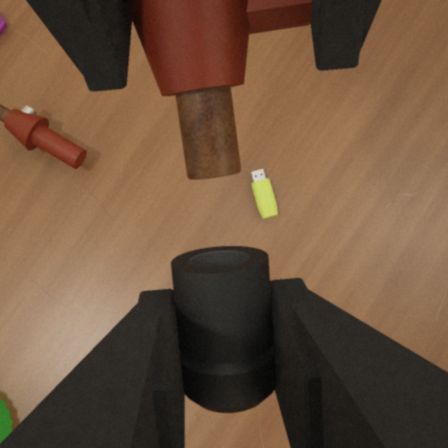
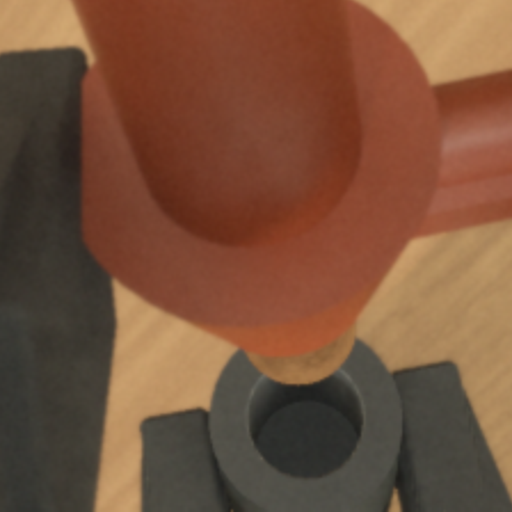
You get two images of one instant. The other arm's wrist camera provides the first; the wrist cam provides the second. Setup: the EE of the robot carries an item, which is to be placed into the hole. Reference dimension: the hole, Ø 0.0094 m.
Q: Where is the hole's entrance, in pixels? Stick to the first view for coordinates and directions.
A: (219,258)

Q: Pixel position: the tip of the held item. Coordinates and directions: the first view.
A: (214,175)

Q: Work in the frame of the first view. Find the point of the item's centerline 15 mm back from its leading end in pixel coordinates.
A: (201,80)

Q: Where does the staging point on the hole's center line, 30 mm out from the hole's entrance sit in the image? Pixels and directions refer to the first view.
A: (204,65)

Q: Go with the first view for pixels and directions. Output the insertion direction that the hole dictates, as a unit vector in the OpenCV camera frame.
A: [0.09, 0.97, 0.23]

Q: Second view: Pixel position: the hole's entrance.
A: (305,416)

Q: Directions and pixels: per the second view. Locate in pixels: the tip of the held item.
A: (298,327)

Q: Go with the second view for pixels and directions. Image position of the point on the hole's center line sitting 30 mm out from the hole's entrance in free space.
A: (296,302)

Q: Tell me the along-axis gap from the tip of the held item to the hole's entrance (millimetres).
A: 13.0

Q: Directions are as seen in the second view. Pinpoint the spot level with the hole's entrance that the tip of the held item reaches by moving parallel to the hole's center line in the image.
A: (301,374)

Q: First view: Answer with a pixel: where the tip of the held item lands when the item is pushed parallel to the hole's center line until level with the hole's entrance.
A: (220,252)

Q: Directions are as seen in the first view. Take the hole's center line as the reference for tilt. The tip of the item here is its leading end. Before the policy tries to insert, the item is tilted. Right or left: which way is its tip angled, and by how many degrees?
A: Right, 3 degrees

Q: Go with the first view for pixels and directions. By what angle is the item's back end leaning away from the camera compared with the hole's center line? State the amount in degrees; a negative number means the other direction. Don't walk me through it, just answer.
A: 3

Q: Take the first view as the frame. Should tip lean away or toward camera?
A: away

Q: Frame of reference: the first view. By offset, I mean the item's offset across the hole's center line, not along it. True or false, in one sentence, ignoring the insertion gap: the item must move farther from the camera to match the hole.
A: False, it must not move farther from the camera.

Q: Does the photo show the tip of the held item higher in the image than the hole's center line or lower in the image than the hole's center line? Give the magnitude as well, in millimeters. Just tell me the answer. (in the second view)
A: 3.4 mm higher

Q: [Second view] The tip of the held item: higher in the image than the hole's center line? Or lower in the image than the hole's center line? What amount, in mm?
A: 3.4 mm higher
